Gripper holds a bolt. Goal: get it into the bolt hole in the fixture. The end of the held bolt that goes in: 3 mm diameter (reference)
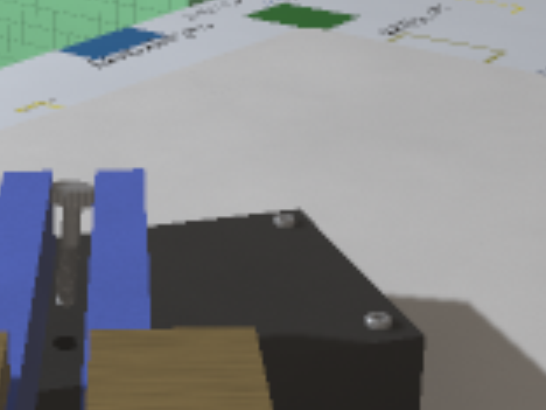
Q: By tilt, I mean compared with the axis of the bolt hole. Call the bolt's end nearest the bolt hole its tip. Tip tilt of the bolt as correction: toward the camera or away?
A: As correction, the tip should be tilted 9° away from the camera.
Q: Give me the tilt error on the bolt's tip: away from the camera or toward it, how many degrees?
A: Toward the camera, 9°
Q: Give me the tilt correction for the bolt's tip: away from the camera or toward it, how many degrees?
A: Away from the camera, 9°
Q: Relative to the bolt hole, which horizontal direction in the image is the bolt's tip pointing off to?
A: Left
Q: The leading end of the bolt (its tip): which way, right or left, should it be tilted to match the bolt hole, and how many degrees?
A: Right, 5°
